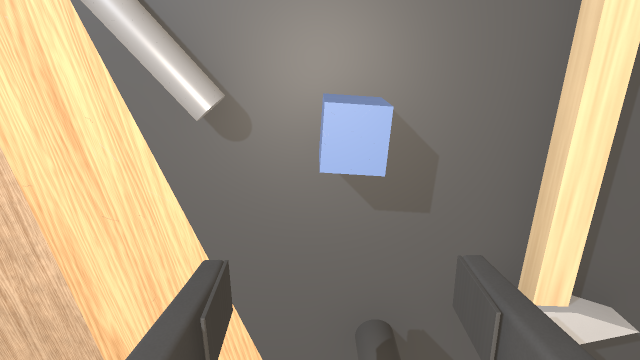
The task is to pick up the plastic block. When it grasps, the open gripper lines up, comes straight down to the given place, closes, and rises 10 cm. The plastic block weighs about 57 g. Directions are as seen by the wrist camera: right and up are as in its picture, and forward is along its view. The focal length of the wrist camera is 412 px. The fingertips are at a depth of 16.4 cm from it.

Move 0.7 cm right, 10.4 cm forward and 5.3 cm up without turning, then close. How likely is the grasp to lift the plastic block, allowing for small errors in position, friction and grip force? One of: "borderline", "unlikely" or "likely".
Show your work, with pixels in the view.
Open fingertips: (276, 162) and (413, 160)
Their height above the table: 0.8 cm
Way in: clear.
The fingers overlap it by 3.4 cm from their tips.
Width at the pads: 3.7 cm
Once gripped, the pads press on it head-on.
Weight: about 57 g
Center of mass: (352, 132), 1.8 cm horizontally from the middle of where it's gripped
The pads can hold that.
Answer: likely
